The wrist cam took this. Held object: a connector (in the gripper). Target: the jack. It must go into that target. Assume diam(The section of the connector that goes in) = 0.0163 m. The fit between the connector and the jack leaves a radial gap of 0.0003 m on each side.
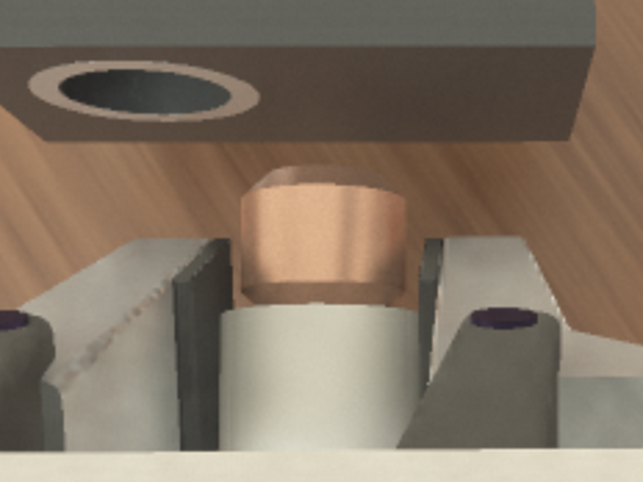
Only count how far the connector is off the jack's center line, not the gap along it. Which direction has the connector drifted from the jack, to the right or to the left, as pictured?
It has drifted to the right.
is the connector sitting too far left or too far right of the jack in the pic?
too far right
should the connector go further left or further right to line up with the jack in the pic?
further left
